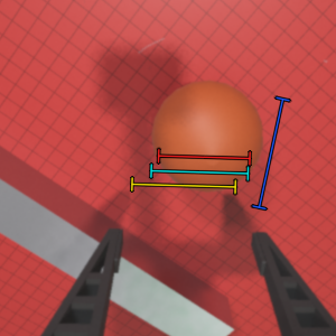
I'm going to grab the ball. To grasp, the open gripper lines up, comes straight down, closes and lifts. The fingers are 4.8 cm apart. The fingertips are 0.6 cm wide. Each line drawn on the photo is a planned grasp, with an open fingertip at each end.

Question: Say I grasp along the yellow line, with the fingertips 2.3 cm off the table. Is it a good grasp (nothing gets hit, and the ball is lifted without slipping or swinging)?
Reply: No.
